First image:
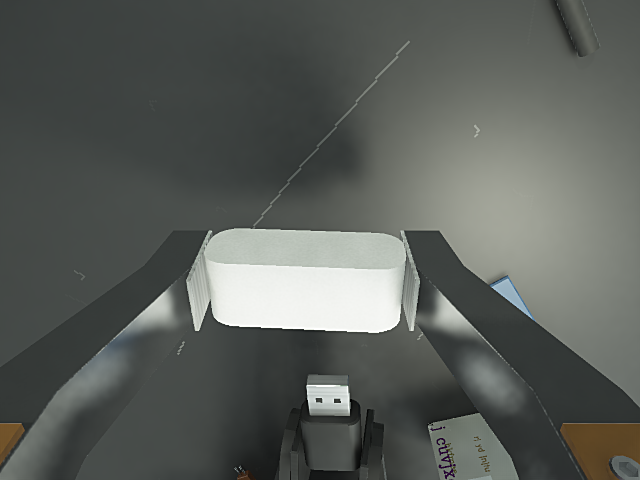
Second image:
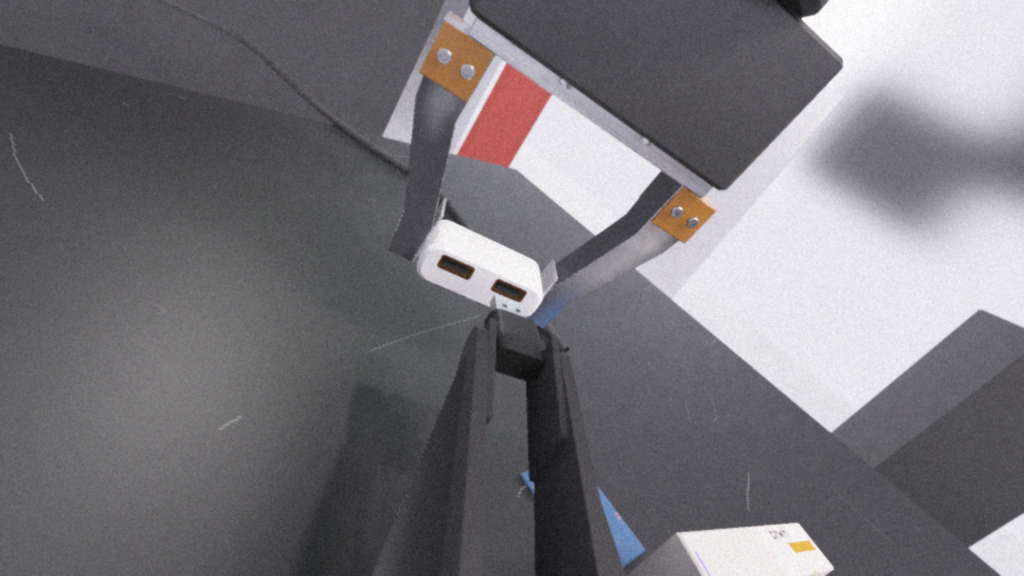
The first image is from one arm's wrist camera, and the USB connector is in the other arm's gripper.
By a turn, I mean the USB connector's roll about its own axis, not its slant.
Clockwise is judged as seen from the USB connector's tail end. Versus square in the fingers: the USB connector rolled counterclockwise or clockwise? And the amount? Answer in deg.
clockwise, 6 deg
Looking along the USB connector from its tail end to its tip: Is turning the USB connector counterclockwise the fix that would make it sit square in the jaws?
yes
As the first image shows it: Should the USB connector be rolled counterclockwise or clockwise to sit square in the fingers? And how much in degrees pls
clockwise, 6 deg
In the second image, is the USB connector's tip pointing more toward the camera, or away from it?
away
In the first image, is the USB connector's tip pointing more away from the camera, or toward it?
toward
